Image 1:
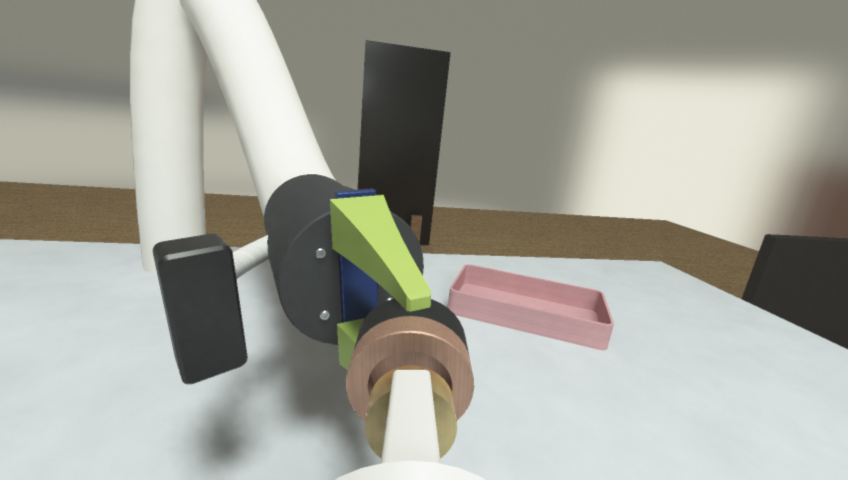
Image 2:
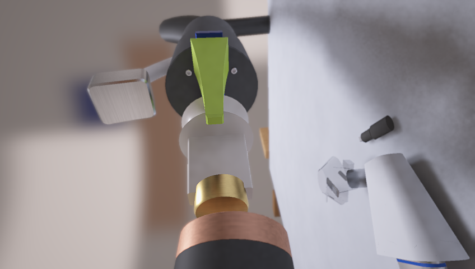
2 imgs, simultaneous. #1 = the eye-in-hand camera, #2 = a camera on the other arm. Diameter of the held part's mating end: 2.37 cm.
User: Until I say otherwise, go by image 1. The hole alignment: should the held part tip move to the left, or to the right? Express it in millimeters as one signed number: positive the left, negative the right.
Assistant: 1
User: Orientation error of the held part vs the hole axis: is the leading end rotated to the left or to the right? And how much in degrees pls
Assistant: left, 1 degree
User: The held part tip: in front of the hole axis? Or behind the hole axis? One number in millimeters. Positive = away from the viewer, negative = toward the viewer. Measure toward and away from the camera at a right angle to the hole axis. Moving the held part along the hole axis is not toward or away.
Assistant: -5
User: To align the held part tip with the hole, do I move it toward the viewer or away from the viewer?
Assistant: away
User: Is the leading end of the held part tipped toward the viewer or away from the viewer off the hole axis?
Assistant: away
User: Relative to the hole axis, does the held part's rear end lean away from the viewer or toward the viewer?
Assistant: toward
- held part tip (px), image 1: (411,401)
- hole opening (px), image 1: (410,387)
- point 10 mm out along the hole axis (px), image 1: (409,411)
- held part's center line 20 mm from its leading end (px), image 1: (410,454)
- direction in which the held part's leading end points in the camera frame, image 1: [-0.01, -0.20, 0.98]
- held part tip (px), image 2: (222,212)
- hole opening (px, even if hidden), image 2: (234,240)
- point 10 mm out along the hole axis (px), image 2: (234,215)
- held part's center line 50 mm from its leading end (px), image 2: (216,138)
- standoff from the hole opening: 12 mm
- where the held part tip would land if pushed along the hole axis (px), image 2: (220,240)
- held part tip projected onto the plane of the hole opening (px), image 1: (412,374)
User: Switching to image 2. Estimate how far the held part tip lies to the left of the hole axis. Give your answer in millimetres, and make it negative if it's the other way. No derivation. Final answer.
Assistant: 5
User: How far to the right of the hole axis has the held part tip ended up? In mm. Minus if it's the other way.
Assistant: -5
